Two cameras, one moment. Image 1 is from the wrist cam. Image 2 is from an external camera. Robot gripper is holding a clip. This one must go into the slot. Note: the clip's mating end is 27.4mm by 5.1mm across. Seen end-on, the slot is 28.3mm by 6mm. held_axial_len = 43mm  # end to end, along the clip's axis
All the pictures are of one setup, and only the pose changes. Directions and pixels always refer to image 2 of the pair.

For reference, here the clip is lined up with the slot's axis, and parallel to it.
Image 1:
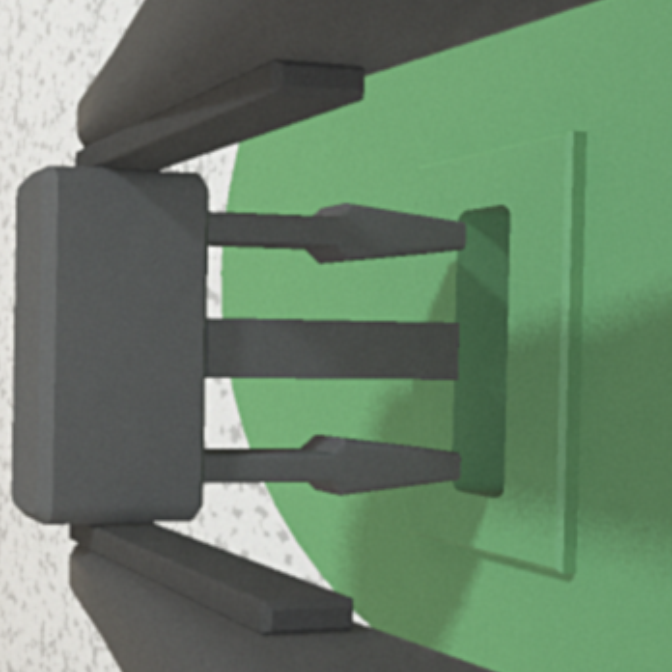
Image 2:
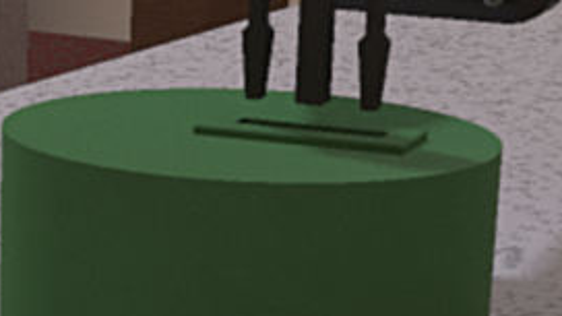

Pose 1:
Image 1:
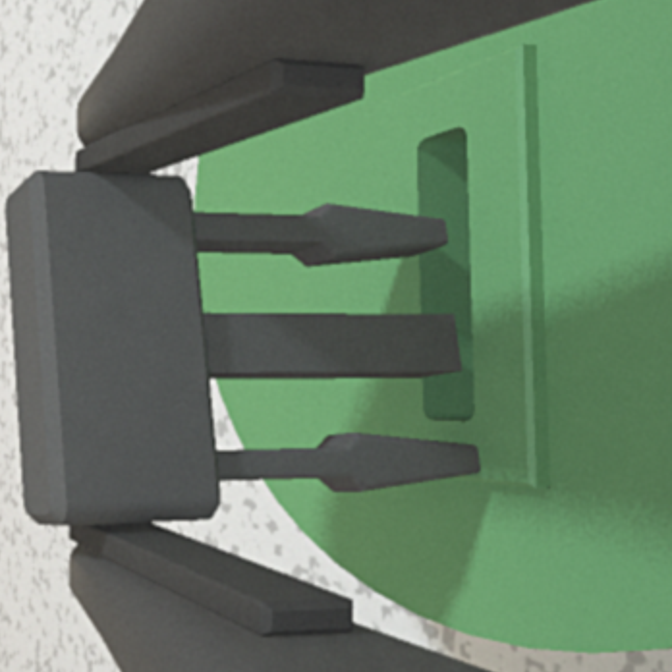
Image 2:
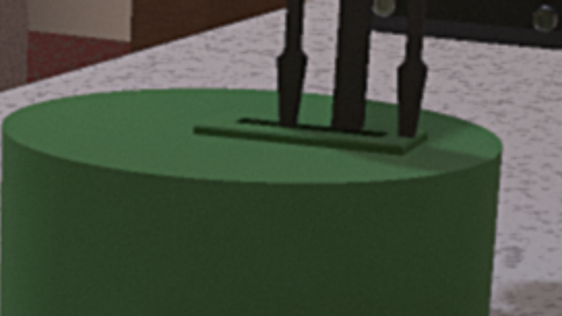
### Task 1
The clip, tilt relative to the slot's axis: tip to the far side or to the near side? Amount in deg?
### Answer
0 degrees
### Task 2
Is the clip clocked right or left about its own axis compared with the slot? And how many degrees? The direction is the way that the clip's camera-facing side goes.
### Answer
right, 7 degrees
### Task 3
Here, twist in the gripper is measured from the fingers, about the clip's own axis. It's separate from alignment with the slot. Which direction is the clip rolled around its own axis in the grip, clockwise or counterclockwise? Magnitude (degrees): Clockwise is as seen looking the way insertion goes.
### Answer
counterclockwise, 10 degrees
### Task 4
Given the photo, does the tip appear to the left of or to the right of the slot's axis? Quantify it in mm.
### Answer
right, 7 mm
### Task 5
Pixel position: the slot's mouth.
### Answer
(311, 127)
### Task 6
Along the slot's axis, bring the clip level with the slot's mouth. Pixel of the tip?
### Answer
(347, 131)

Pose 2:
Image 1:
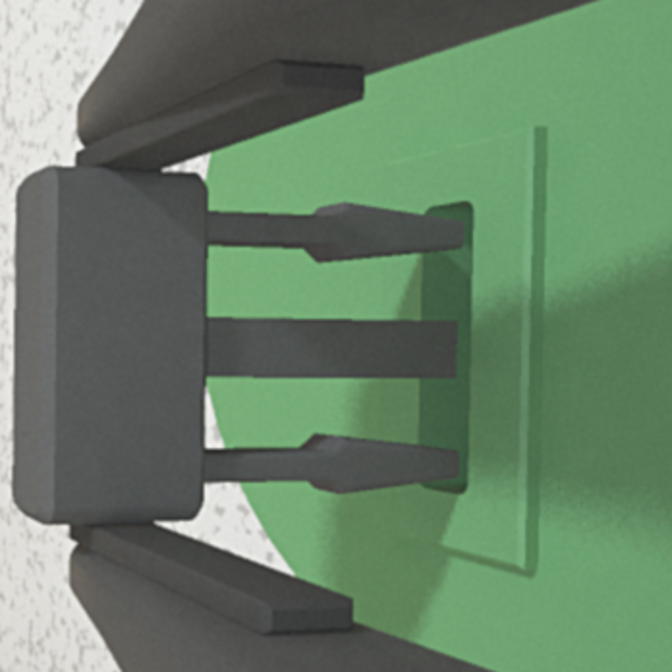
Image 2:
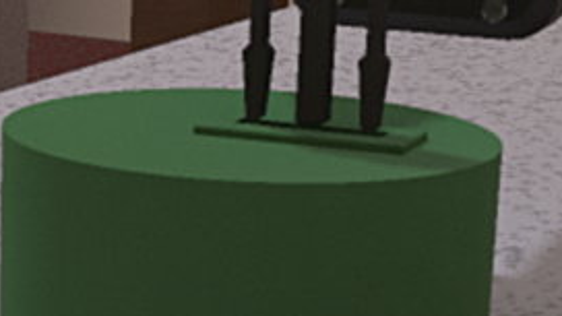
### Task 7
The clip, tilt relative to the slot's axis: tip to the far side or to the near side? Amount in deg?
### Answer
0 degrees
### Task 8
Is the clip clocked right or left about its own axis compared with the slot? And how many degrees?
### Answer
0 degrees
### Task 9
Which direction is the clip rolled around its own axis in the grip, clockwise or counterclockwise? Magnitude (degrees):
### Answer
0 degrees
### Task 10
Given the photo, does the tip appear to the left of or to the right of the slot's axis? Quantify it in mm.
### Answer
0 mm
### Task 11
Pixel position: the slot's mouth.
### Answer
(311, 127)
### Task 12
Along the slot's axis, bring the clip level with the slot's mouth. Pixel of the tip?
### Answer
(312, 127)

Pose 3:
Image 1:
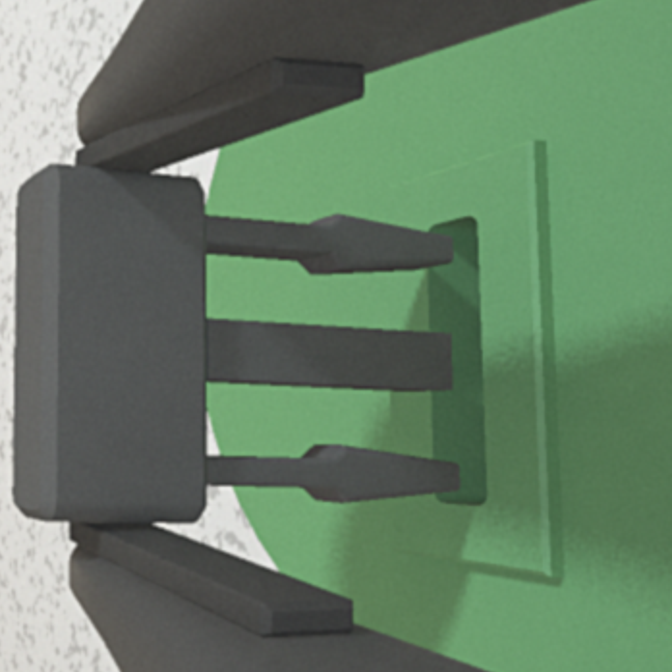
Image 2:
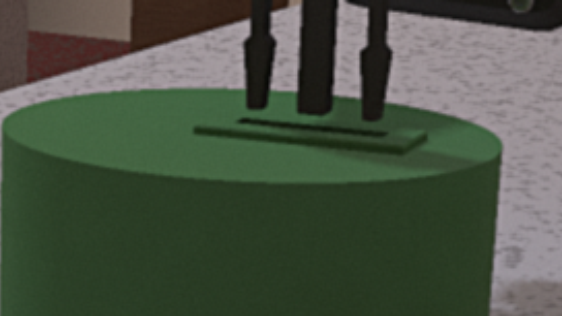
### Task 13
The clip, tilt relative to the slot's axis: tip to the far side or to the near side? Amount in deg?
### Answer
0 degrees
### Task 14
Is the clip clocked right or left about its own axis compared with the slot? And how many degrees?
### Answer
0 degrees
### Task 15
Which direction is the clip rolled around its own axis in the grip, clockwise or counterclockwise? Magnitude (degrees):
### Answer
counterclockwise, 5 degrees
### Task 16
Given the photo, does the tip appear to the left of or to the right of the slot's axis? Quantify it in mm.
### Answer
0 mm
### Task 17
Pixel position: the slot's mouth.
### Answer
(311, 127)
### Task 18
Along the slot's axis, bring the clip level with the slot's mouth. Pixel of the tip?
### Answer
(313, 127)
